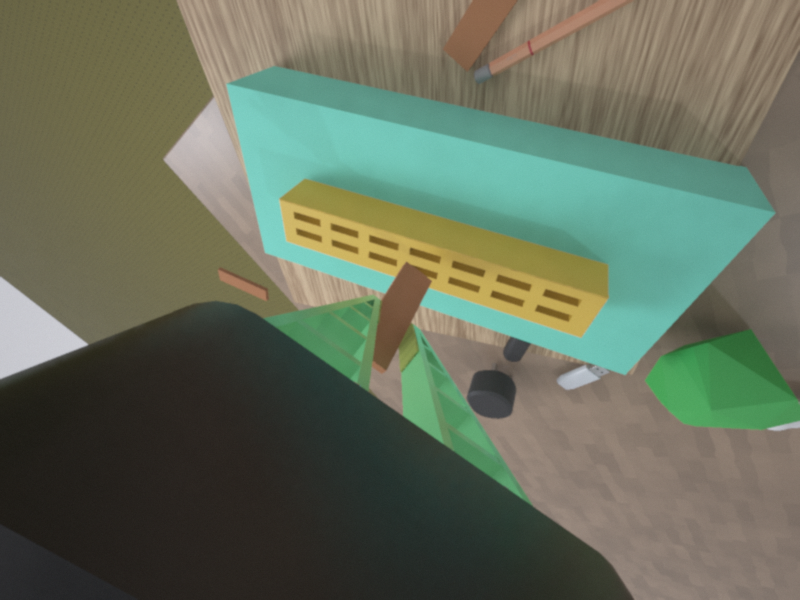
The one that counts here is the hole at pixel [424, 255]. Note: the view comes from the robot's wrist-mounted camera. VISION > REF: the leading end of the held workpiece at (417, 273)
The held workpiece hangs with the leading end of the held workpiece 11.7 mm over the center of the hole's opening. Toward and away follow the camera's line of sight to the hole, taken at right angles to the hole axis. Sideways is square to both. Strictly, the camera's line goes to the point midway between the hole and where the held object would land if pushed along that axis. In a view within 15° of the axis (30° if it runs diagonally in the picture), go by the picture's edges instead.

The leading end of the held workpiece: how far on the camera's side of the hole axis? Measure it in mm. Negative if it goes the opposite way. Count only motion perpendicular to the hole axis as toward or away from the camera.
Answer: -4.7
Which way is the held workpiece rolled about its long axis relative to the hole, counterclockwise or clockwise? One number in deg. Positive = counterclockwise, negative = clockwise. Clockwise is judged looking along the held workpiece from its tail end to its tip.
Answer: -26.6
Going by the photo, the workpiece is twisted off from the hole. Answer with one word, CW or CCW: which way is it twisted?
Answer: CW
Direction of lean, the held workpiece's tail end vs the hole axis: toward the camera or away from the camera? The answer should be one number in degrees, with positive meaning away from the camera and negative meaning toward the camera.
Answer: 0.0
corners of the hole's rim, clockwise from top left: (409, 247), (441, 256), (439, 263), (409, 254)
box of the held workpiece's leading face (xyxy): [402, 261, 432, 284]
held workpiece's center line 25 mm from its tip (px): (402, 300)
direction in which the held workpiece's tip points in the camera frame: [0.37, -0.64, 0.67]
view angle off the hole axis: 40.1°
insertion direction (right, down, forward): [0.37, -0.64, 0.67]
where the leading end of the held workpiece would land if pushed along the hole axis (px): (423, 261)
